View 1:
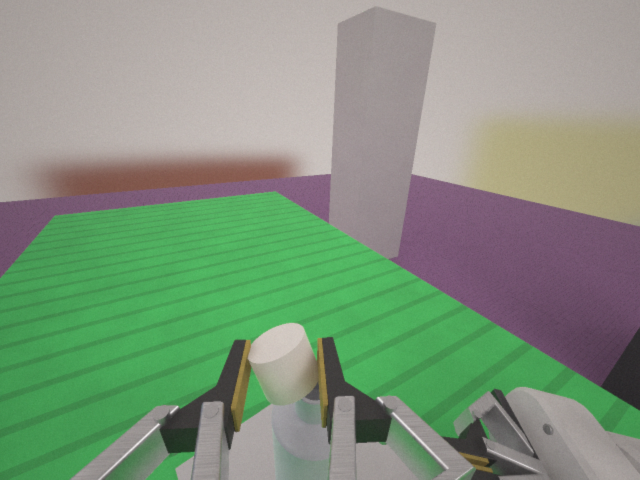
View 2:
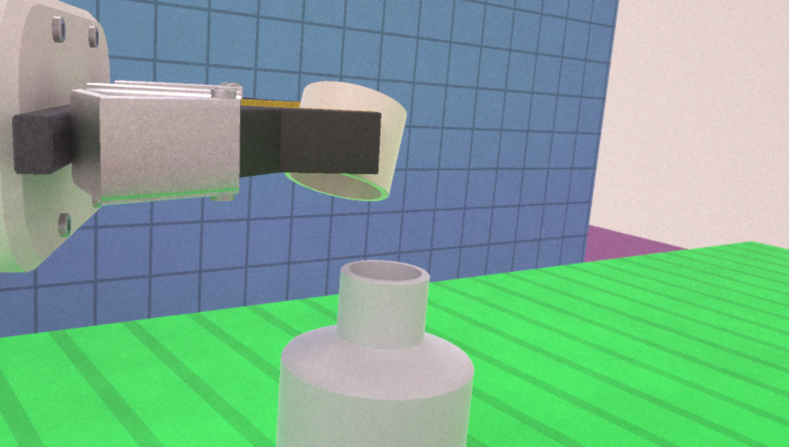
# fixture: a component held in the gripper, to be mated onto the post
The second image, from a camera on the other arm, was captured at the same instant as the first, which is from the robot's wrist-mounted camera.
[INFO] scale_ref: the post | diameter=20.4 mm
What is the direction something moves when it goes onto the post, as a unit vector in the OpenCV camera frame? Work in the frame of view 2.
[-0.08, 0.98, 0.19]
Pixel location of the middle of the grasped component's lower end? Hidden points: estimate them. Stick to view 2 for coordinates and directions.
(336, 184)
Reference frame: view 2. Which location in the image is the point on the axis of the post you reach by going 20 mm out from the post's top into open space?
(392, 183)
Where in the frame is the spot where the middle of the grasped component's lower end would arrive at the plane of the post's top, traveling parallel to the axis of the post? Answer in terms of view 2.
(331, 257)
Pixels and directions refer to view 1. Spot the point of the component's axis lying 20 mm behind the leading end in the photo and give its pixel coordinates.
(276, 342)
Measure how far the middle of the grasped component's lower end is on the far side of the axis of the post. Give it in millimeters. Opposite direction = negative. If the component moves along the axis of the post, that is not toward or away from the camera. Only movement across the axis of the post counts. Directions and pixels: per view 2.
+9
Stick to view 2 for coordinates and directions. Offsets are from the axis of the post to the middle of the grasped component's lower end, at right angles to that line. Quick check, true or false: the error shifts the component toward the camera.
False
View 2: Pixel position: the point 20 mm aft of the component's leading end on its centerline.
(354, 105)
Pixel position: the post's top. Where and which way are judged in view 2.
(385, 270)
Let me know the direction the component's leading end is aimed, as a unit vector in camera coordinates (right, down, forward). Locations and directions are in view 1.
[0.33, 0.92, 0.21]
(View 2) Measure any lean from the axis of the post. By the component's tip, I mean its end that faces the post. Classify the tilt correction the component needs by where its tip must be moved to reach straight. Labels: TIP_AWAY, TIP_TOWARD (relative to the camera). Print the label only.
TIP_AWAY
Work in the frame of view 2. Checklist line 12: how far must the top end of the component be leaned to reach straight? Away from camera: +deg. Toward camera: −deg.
-22°
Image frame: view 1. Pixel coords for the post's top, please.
(314, 384)
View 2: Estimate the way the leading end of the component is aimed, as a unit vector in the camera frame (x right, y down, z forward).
[-0.21, 0.96, -0.20]
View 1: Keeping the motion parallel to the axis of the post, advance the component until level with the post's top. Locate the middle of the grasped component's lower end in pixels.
(293, 407)
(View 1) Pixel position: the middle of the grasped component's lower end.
(293, 380)
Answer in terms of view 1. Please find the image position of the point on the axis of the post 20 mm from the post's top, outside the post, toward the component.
(315, 355)
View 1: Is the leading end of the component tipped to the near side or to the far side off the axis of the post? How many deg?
Near side, 12°
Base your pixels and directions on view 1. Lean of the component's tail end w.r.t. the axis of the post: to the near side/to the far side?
Far side
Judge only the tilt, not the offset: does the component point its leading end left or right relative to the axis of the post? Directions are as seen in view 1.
Right
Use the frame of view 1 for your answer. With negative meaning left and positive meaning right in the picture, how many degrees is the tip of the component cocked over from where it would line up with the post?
20°
